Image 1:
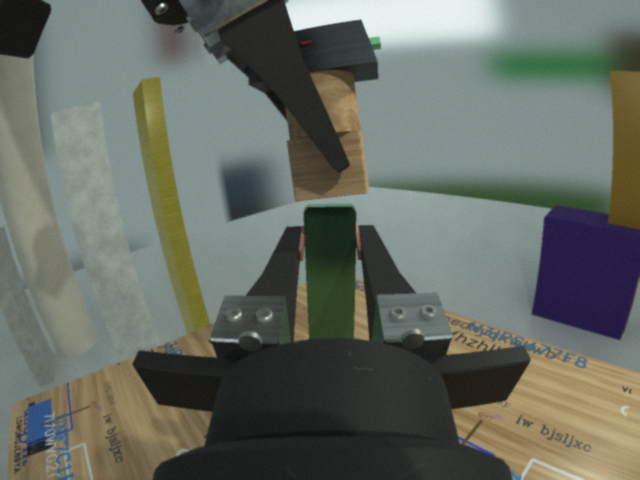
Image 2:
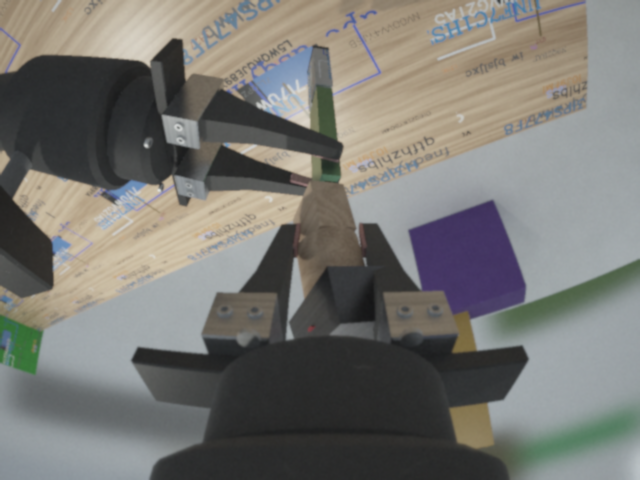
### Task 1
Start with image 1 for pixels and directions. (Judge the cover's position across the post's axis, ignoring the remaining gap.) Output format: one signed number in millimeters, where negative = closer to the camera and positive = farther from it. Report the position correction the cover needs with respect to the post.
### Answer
4.5
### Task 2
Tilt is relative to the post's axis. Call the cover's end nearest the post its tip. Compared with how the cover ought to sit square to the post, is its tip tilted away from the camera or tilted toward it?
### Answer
Toward it
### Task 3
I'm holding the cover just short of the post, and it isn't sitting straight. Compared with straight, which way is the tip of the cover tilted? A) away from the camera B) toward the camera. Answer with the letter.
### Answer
B
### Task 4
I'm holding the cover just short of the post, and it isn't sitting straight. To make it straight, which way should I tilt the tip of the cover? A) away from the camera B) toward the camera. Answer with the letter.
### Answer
A
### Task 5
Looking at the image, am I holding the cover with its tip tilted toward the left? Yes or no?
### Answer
No
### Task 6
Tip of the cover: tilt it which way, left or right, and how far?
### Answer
6° to the left
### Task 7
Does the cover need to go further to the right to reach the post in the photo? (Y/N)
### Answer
N
